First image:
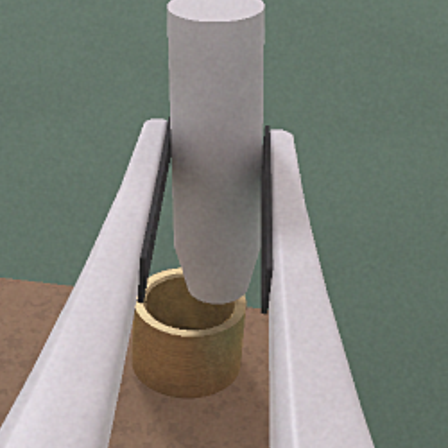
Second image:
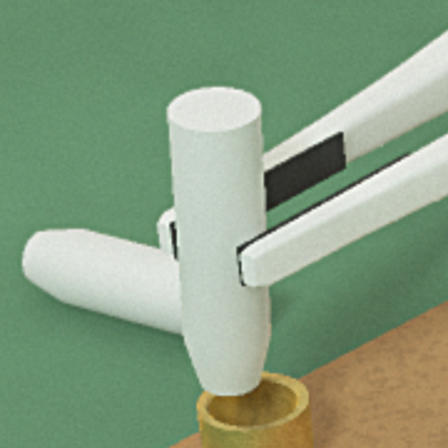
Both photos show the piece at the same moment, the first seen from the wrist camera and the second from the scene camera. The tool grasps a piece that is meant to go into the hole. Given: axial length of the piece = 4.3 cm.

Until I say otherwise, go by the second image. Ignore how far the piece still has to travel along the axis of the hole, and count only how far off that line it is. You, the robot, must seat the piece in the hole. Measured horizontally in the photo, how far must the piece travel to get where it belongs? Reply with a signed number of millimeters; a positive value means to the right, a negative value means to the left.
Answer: +2.9 mm
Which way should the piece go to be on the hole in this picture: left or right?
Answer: right
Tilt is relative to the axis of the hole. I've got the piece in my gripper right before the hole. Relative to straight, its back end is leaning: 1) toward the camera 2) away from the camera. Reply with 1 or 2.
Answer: 1
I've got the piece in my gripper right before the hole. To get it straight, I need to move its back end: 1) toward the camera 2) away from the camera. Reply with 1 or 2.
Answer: 2
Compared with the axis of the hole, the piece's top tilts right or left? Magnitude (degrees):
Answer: right, 3°
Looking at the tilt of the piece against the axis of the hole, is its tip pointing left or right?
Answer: left
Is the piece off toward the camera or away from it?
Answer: away
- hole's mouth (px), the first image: [190, 300]
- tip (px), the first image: [218, 285]
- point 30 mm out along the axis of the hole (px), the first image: [202, 112]
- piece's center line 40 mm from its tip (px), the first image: [216, 24]
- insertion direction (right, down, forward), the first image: [-0.07, 0.93, 0.37]
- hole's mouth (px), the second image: [252, 401]
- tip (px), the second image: [229, 379]
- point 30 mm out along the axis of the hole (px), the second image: [231, 212]
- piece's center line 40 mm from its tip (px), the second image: [215, 127]
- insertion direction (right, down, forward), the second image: [0.08, 0.78, 0.62]
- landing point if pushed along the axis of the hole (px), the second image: [231, 394]
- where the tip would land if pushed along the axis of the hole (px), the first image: [216, 300]
